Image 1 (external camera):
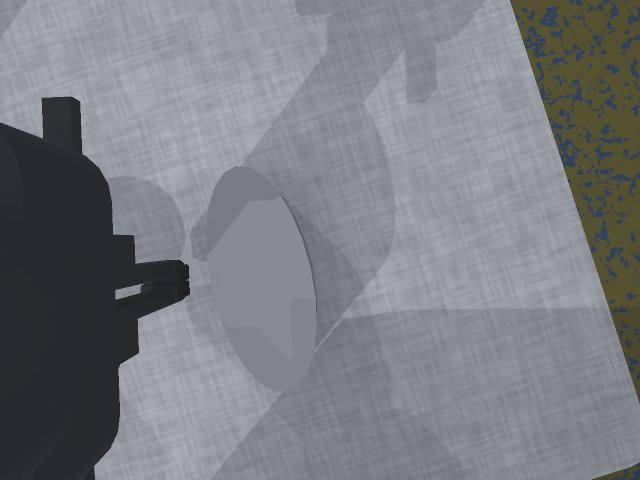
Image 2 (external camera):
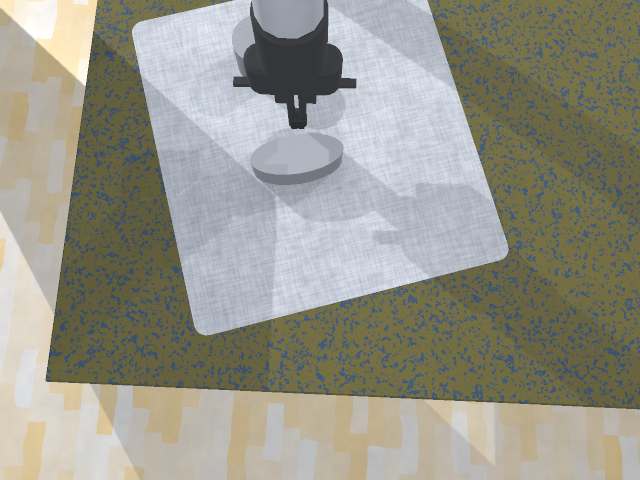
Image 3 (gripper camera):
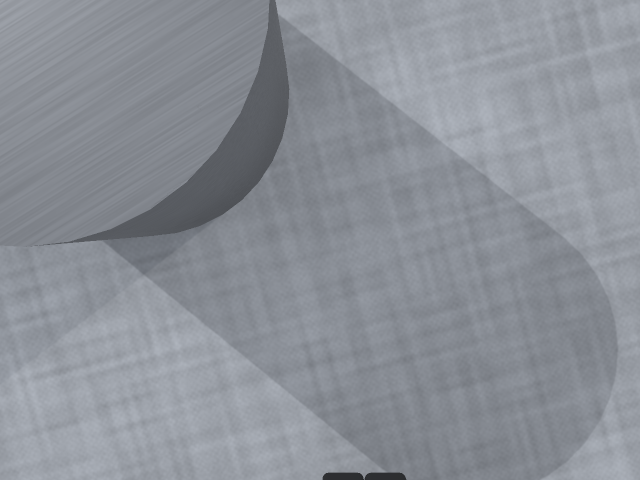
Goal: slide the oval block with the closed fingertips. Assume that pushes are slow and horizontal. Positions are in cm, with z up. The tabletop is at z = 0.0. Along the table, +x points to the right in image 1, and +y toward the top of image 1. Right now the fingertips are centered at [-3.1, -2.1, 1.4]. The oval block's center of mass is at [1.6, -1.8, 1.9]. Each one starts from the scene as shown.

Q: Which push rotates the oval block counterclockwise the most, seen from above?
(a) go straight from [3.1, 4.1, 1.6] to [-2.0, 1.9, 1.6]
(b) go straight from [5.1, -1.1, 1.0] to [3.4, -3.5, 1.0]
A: (a)

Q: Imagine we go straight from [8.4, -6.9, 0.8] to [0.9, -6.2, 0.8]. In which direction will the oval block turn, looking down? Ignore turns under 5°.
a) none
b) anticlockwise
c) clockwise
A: c

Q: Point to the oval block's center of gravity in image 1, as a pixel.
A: [266, 275]

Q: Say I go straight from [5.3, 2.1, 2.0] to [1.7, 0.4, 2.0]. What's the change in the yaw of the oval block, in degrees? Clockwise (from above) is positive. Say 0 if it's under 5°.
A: -21

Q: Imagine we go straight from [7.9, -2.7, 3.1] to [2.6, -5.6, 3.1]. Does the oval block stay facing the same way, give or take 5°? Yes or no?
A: No

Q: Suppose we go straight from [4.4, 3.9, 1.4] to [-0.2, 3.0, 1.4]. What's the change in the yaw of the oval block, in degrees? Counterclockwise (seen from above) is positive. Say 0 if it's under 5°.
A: 23

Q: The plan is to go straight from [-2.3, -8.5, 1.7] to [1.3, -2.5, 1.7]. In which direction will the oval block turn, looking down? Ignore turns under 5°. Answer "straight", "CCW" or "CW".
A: CCW

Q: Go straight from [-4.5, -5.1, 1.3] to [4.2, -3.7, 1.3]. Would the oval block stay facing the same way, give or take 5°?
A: No

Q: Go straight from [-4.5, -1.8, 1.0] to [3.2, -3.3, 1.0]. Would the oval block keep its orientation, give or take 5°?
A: No

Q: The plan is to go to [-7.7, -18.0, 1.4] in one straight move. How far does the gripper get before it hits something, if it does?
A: All the way
